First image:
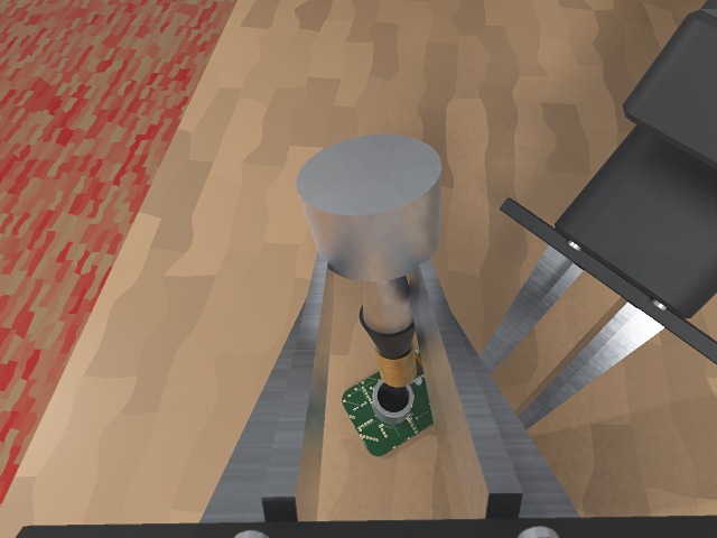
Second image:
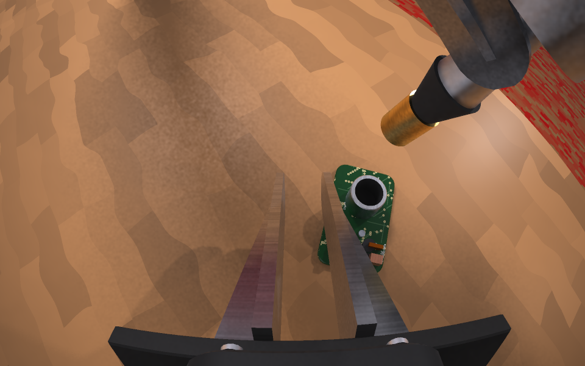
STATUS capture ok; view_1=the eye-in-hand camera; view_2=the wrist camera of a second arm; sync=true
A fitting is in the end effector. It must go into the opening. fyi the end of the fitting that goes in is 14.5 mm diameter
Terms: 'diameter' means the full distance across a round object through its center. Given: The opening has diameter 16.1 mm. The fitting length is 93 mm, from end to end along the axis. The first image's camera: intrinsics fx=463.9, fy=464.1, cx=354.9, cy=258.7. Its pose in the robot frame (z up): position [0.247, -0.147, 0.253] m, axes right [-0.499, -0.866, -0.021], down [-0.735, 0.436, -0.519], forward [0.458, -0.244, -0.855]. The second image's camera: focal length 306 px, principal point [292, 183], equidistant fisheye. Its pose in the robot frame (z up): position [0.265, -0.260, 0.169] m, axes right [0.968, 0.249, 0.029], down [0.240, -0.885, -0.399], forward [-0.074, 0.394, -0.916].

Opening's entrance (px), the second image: [369, 191]
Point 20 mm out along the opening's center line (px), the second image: [379, 176]
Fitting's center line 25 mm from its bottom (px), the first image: [392, 332]
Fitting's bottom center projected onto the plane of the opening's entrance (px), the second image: [363, 185]

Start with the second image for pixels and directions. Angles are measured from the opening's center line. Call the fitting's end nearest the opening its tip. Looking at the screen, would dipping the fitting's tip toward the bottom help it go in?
Yes
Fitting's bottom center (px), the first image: [398, 371]
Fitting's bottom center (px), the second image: [395, 130]
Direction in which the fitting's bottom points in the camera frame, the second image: [-0.31, 0.28, 0.91]
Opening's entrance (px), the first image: [393, 396]

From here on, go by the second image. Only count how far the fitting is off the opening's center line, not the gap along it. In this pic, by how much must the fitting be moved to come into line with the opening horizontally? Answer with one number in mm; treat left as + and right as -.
-3 mm

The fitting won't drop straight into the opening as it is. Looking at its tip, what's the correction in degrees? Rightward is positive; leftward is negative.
+16.7°

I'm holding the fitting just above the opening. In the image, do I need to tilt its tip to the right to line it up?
Yes
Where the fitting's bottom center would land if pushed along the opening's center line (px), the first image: [392, 406]

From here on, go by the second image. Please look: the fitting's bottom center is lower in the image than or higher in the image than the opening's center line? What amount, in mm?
4 mm higher

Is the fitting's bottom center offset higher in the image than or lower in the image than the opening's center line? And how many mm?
4 mm higher
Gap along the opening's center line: 54 mm
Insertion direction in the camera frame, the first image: [0.02, 0.52, 0.85]

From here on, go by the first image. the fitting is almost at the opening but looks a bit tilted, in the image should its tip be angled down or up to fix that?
its tip should be angled up.

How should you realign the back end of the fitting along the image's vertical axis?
Tilt it down
